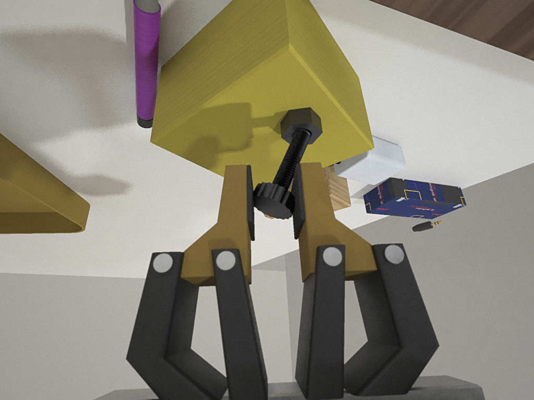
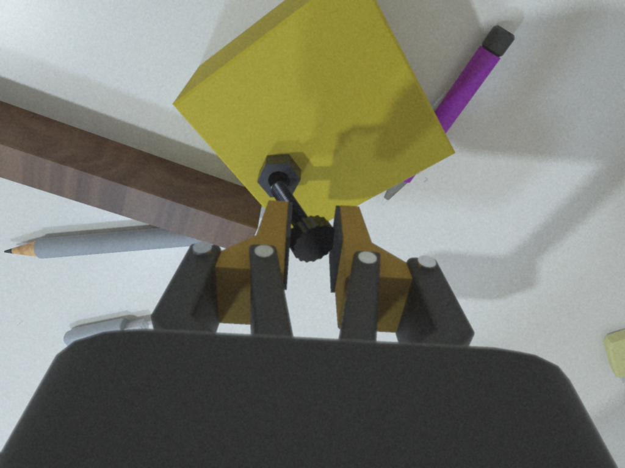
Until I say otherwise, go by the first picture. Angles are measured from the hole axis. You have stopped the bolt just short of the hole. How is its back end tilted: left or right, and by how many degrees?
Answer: Left, 24°

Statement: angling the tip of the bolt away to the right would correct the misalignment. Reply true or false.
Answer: false

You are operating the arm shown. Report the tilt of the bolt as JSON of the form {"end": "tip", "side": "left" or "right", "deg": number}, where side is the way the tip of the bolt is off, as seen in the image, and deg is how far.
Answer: {"end": "tip", "side": "right", "deg": 24}

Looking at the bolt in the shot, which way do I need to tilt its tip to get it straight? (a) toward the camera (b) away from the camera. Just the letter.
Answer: a

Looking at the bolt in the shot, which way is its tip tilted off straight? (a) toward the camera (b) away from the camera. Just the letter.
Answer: b

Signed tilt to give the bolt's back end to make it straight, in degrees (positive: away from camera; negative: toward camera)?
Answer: +7°

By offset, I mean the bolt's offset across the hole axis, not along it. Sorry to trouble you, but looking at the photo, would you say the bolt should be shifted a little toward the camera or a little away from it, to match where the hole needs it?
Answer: away

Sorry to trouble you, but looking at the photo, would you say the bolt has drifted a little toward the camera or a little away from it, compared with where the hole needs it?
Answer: toward

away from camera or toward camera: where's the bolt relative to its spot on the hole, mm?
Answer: toward camera, 2 mm
